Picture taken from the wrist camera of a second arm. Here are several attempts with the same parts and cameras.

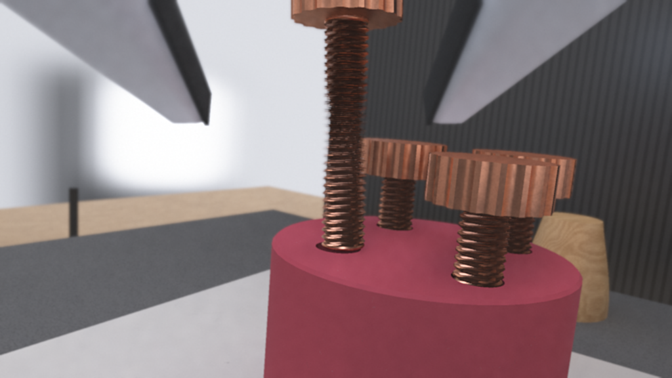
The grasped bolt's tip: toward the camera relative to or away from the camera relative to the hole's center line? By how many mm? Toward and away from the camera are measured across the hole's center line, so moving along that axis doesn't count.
toward, 0.8 mm
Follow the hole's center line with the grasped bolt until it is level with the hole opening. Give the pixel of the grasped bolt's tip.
[343, 248]

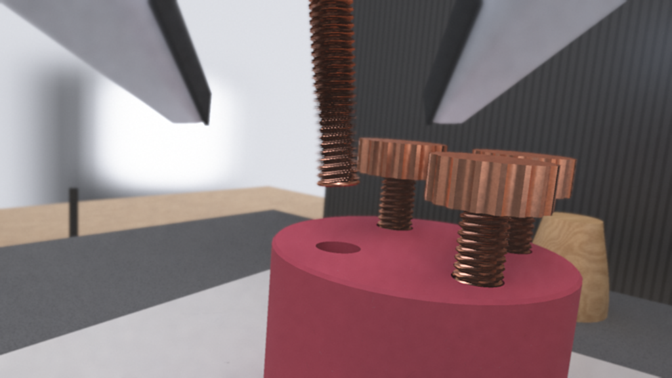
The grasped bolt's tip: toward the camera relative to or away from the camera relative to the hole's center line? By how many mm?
away, 0.6 mm
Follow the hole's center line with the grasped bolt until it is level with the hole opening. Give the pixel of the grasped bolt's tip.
[333, 246]

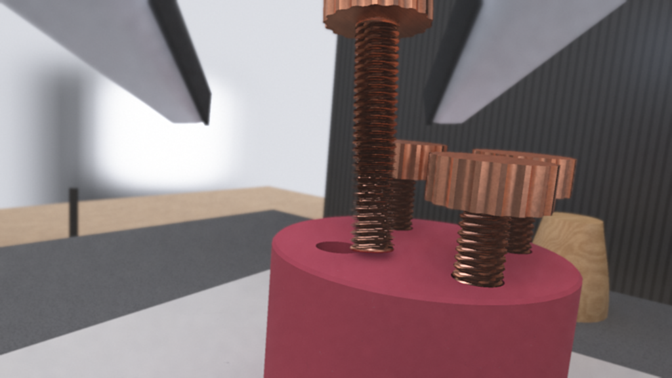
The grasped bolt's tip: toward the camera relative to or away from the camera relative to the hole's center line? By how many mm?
toward, 7.5 mm
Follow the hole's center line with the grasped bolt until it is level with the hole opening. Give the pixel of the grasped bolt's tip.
[371, 254]

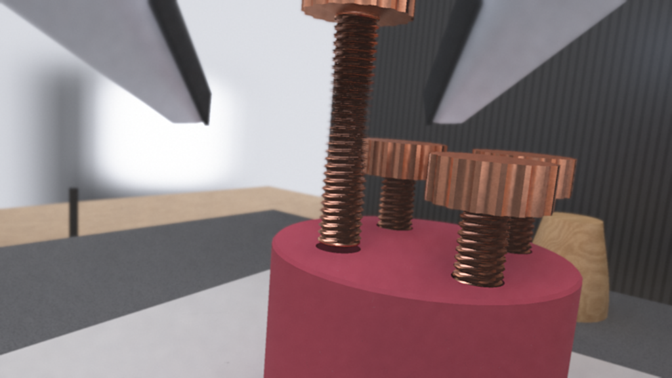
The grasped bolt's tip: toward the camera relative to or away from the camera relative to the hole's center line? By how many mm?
away, 0.1 mm
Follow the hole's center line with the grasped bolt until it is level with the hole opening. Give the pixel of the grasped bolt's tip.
[338, 247]

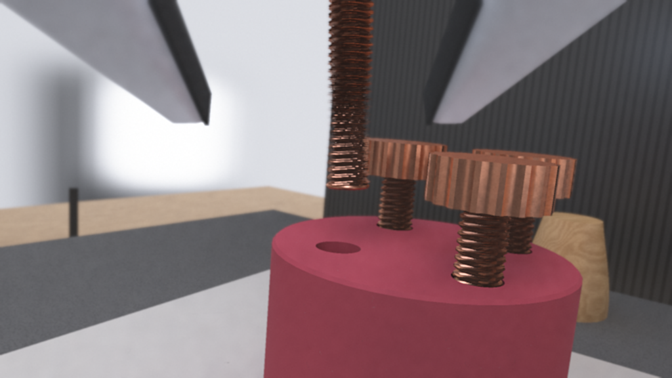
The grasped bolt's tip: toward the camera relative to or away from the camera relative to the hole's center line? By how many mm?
away, 0.1 mm
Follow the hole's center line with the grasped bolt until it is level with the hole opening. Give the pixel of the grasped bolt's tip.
[342, 247]

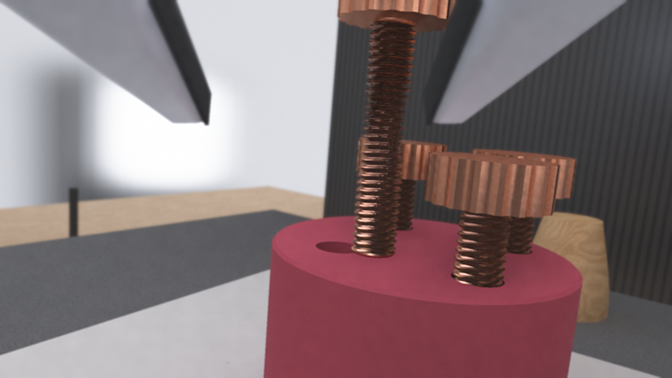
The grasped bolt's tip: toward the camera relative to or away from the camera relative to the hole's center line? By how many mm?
toward, 3.7 mm
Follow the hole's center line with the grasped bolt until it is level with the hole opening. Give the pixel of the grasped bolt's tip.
[372, 252]

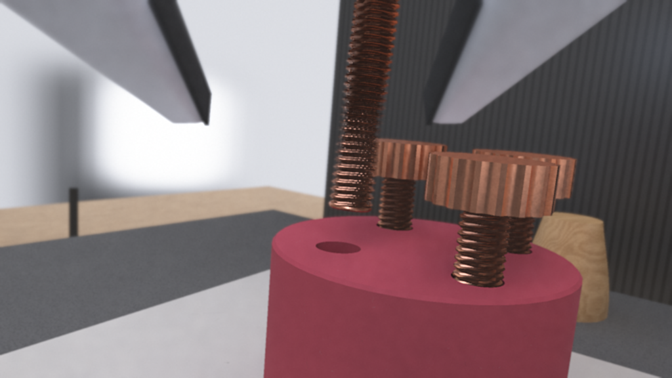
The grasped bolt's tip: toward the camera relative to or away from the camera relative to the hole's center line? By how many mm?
toward, 1.2 mm
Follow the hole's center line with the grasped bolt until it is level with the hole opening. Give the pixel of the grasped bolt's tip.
[346, 248]
